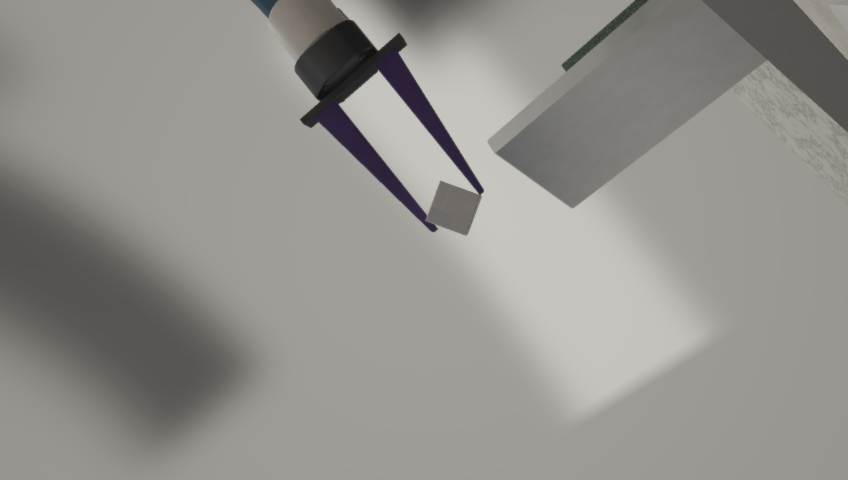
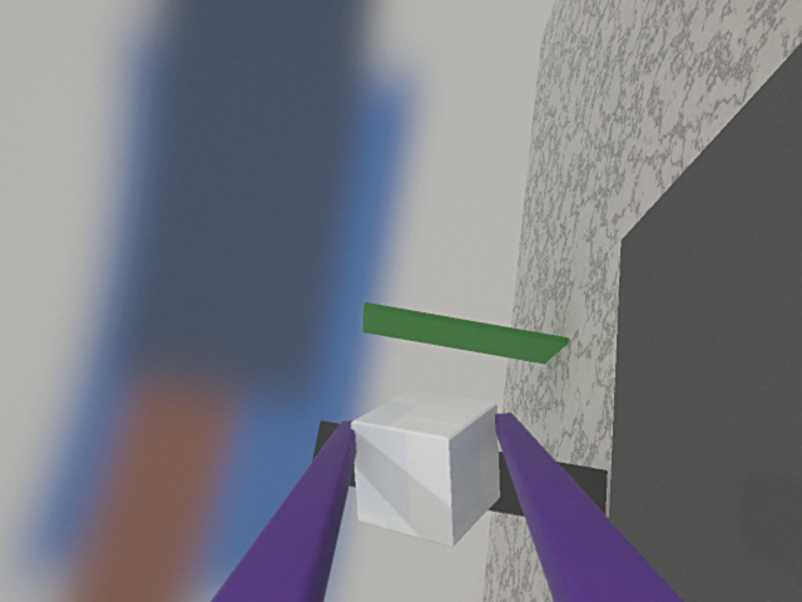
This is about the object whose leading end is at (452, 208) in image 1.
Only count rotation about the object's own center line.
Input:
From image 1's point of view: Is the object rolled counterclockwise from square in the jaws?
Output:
Yes

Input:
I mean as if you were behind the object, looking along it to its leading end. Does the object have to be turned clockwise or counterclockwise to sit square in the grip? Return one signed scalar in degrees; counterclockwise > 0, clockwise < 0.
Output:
+31

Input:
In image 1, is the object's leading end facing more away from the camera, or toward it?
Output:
Toward

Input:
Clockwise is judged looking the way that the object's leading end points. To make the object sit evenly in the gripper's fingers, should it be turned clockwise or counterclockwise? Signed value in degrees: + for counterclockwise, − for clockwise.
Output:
+31
